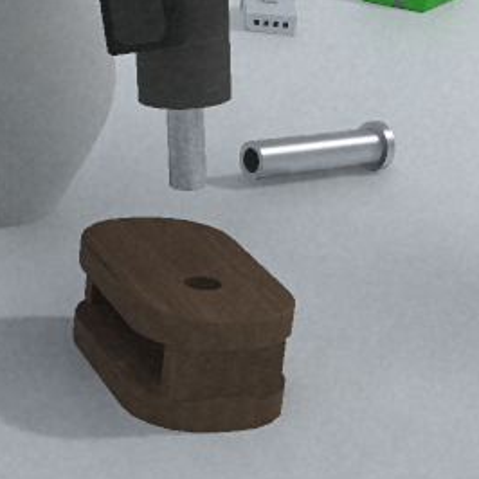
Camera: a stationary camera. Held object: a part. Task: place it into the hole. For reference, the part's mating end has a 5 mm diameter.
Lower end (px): [188, 185]
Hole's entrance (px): [201, 282]
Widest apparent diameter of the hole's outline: 39 px
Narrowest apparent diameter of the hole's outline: 14 px
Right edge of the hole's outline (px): [221, 284]
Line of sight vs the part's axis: 74°
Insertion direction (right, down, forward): [-0.11, 0.92, 0.38]
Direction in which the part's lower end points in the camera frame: [0.03, 0.93, 0.36]
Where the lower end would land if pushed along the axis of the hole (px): [178, 278]
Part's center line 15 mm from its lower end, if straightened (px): [199, 77]
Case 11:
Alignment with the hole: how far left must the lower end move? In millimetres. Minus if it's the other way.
-3.3
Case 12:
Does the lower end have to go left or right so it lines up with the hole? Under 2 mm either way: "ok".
Right
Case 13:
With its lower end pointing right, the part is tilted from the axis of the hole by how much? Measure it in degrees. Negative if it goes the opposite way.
8
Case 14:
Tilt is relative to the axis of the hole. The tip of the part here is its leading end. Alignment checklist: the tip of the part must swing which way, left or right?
left
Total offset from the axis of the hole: 3.3 mm
